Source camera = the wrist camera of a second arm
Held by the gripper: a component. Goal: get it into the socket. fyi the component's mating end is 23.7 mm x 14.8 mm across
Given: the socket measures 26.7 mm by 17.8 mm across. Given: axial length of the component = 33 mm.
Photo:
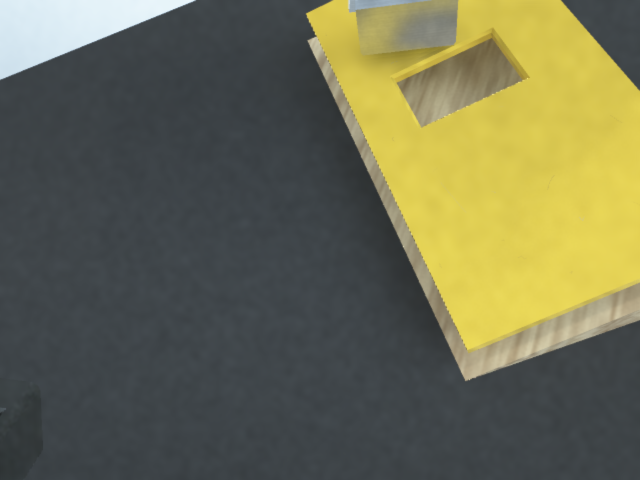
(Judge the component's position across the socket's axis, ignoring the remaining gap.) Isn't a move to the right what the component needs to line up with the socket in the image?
Yes

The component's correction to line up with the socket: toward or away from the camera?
Toward

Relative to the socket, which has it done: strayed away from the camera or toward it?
away

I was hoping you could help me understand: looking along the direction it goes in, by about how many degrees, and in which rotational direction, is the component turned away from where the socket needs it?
18° clockwise

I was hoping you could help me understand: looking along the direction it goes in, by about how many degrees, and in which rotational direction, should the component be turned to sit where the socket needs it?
18° counterclockwise

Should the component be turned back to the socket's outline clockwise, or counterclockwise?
counterclockwise

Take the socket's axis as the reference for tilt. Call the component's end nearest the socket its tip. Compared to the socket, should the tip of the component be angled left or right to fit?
Right.

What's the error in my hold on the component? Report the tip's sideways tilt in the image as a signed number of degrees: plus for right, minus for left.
-8°

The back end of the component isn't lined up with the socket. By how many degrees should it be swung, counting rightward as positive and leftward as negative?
-8°

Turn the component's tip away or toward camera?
away

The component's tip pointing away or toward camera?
toward
